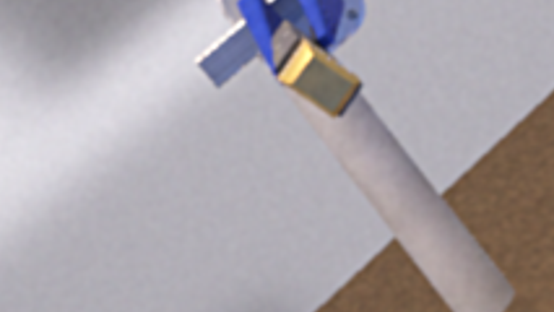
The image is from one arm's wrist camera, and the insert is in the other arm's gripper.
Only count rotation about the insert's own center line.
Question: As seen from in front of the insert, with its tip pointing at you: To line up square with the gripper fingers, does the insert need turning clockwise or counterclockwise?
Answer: clockwise

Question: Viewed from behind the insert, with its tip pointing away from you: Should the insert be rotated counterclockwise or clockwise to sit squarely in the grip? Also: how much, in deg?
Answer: 15 deg counterclockwise
